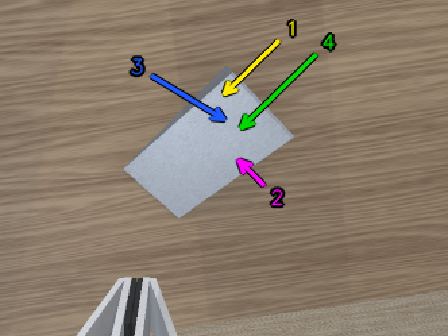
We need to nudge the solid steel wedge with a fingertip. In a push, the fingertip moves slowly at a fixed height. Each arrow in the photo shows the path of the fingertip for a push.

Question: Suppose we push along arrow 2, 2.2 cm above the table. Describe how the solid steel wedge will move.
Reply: It slides along with almost no turn.
